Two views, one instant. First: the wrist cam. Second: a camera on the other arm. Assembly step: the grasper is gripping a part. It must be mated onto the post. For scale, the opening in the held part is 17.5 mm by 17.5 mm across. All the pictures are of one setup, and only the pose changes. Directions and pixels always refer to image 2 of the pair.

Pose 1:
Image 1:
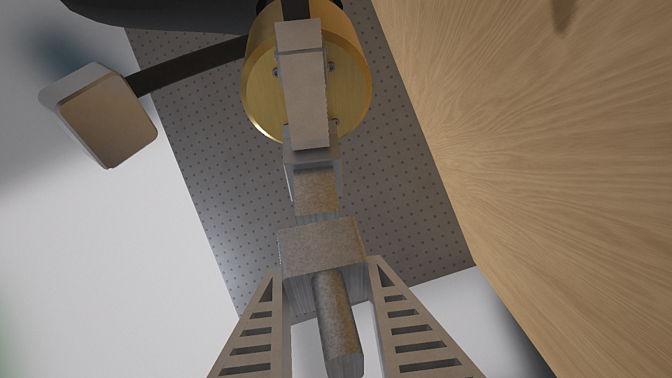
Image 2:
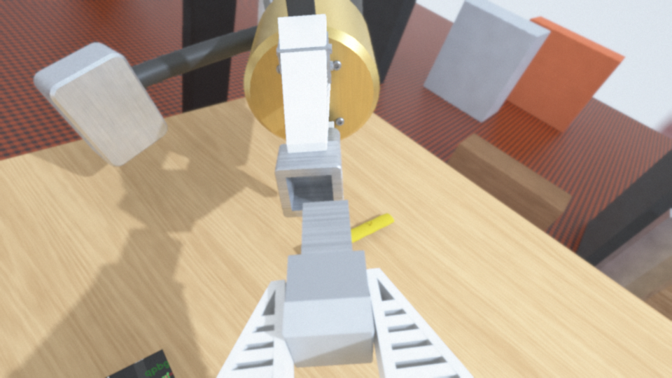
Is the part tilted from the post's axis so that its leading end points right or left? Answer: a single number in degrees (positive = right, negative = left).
-1.5
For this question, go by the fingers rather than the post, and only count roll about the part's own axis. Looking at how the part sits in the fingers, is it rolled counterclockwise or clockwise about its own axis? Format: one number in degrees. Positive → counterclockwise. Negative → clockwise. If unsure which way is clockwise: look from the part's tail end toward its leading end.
-0.1
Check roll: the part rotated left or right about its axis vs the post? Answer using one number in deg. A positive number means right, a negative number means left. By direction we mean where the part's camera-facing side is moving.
0.0
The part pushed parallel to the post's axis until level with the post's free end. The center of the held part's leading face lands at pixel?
(310, 216)

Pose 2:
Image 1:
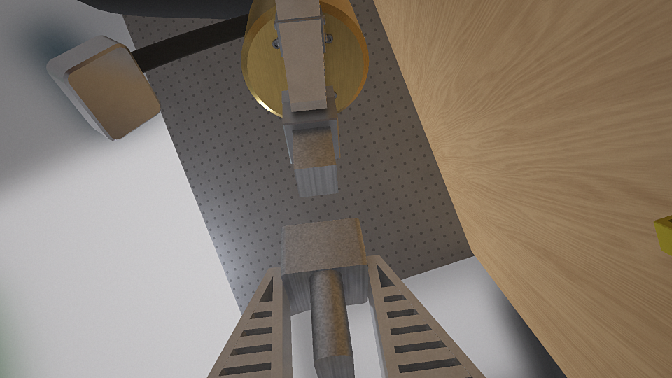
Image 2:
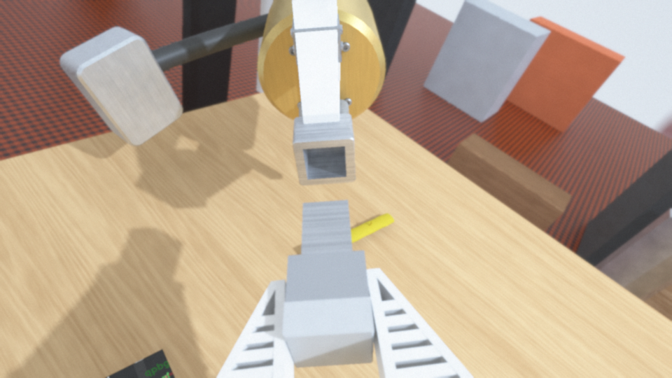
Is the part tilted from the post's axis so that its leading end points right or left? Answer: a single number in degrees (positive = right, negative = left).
0.0
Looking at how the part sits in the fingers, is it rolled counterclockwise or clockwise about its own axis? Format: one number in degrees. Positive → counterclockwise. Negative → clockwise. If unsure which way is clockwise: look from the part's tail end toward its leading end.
0.0
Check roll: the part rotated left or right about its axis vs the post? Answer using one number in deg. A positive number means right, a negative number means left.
0.0
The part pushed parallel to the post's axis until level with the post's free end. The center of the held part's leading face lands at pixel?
(327, 215)

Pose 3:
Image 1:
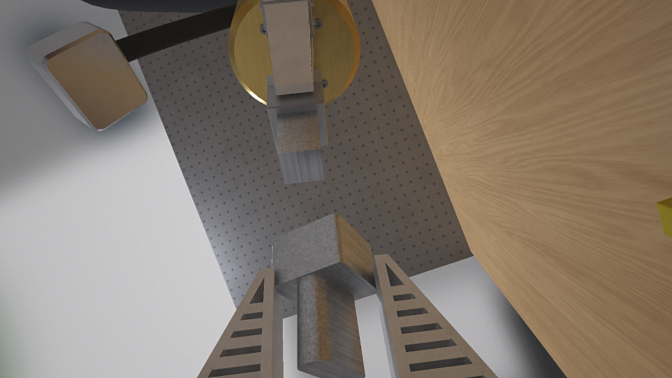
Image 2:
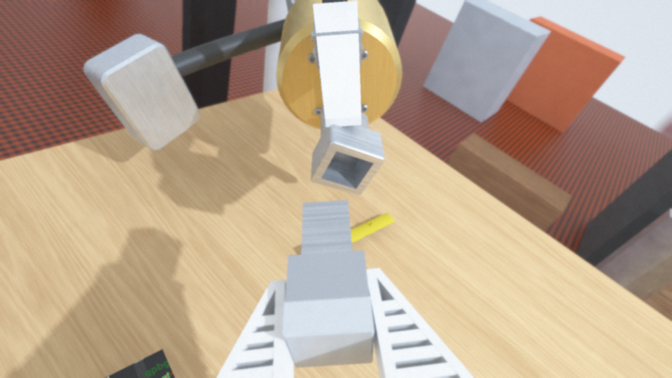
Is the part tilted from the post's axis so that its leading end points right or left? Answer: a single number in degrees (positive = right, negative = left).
-1.8
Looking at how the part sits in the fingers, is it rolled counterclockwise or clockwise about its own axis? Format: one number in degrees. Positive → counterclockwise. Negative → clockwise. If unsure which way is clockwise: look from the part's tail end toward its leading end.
26.8
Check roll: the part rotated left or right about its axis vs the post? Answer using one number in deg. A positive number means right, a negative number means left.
26.8
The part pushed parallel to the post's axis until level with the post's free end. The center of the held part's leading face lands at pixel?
(351, 222)

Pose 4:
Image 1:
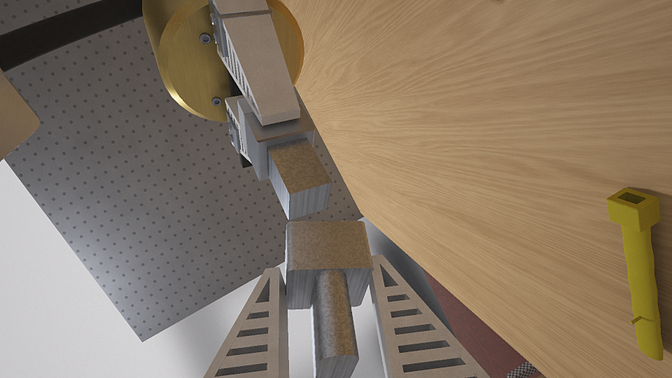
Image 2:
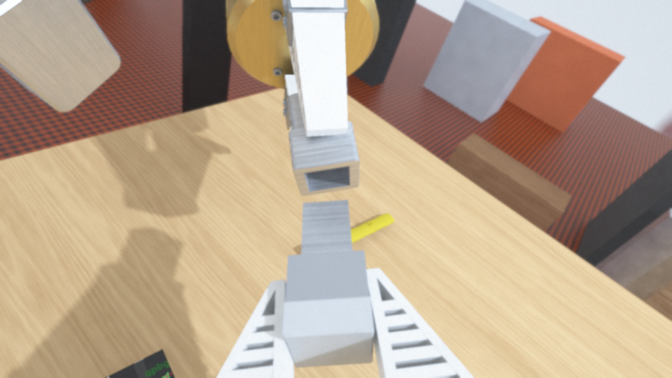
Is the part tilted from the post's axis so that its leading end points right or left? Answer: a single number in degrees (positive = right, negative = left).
6.2
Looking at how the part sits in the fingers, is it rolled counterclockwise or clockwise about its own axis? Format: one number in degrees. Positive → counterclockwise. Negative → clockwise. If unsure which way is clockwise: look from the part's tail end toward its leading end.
-10.2
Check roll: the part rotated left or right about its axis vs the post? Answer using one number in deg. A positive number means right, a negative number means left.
-1.3
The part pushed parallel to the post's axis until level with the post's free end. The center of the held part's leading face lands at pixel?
(329, 211)
